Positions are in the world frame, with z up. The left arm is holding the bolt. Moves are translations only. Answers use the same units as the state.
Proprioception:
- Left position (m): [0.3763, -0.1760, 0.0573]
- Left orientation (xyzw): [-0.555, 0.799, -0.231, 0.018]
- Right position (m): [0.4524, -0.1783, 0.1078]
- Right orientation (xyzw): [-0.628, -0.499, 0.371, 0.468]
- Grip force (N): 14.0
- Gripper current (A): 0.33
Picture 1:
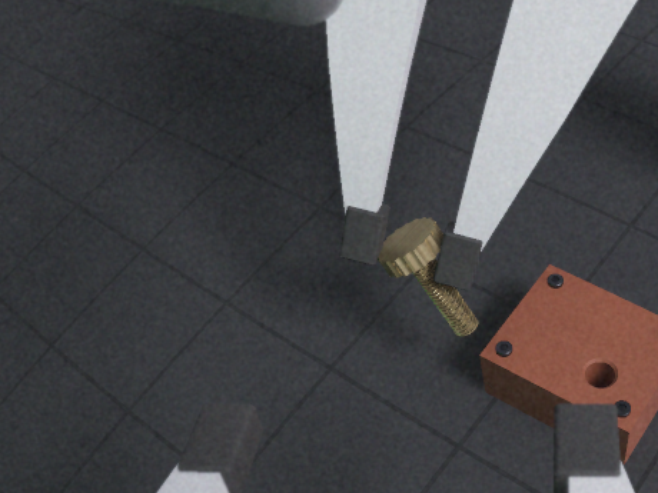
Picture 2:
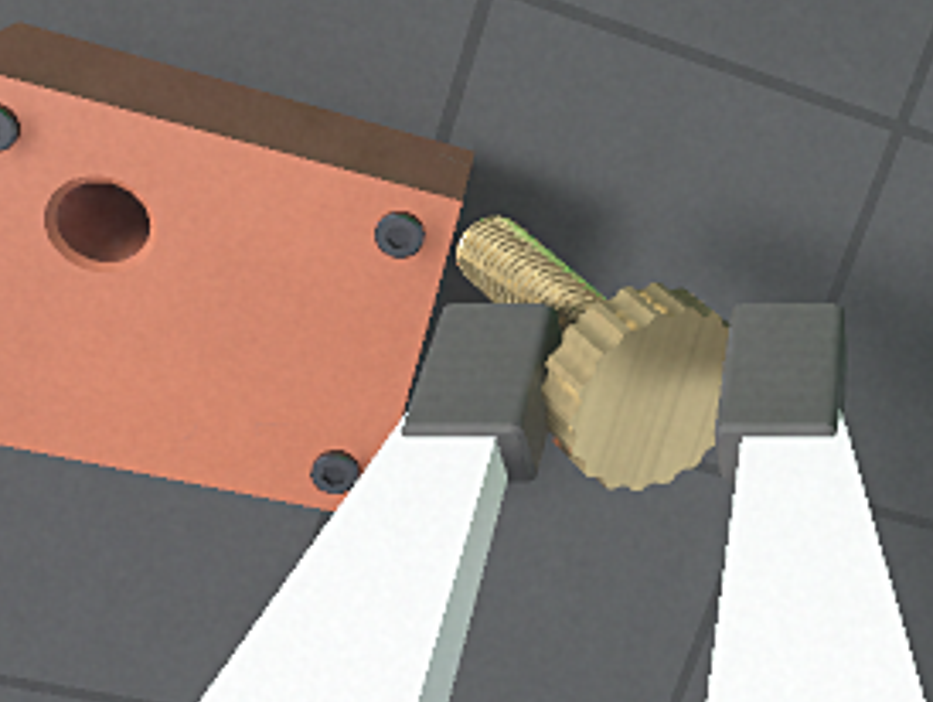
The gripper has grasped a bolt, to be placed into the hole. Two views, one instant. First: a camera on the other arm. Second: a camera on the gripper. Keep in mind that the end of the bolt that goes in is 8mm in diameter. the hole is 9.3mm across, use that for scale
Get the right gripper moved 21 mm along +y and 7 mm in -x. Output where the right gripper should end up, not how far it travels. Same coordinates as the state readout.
[0.4454, -0.1573, 0.1078]
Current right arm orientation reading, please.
[-0.628, -0.499, 0.371, 0.468]
